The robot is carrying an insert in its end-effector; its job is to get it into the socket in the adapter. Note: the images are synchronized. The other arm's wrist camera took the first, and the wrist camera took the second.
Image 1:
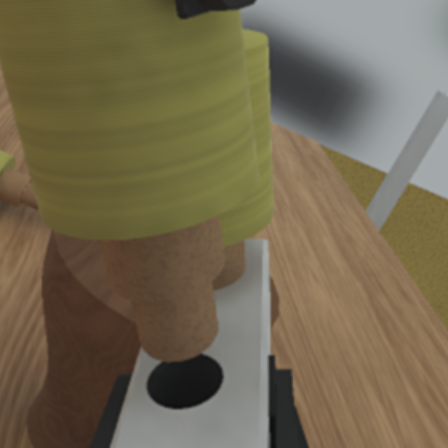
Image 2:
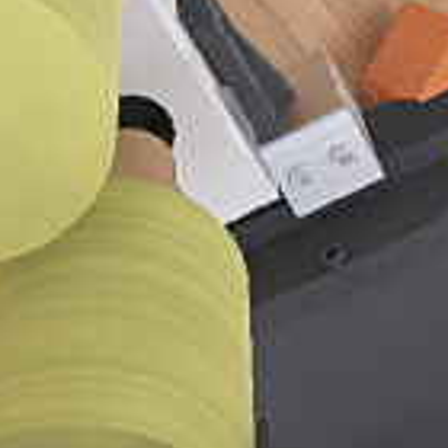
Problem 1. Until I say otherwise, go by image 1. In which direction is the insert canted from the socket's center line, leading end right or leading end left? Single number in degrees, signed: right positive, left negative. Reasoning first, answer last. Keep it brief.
Leading end at (180, 335)
50 mm back along its center line: (131, 73)
If it were straight, that would be at (151, 72)
The difference has a component of 19.9 px left
At about 6.59 px/mm, that's 19.9 / 6.59 = 3.0 mm
Its tail end leans asin(3.0 / 50) = 3° that way, so its leading end points right
Answer: 3
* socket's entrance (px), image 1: (185, 379)
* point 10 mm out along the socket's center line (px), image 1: (180, 336)
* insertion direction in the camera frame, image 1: [0.03, 0.93, 0.35]
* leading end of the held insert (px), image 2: (130, 166)
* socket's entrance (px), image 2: (131, 134)
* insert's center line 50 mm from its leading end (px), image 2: (101, 394)
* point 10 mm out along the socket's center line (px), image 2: (130, 165)
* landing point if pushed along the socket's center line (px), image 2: (131, 134)
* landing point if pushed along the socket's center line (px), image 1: (185, 379)
